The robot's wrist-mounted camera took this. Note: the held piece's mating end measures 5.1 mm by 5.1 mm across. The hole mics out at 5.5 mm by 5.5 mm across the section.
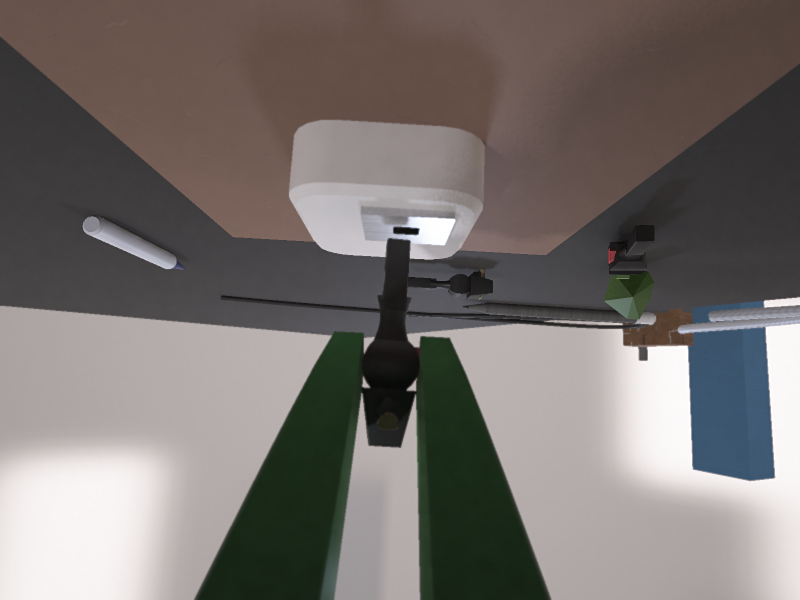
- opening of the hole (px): [406, 231]
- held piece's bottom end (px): [398, 242]
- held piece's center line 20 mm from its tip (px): [392, 332]
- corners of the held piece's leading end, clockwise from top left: [387, 237], [411, 239], [408, 246], [386, 244]
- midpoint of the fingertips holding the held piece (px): [390, 358]
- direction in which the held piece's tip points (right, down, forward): [0.07, -0.98, 0.19]
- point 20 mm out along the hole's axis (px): [401, 320]
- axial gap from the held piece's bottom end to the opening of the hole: 2.9 mm
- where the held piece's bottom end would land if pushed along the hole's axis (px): [399, 229]

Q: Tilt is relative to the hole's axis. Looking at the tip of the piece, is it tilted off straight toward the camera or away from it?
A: Away

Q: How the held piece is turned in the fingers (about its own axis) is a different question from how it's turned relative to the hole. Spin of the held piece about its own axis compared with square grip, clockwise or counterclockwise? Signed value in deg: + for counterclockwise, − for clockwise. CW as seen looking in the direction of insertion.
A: -4

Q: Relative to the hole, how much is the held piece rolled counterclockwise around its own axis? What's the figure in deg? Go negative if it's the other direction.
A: -4

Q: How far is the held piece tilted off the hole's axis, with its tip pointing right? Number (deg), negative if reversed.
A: +1
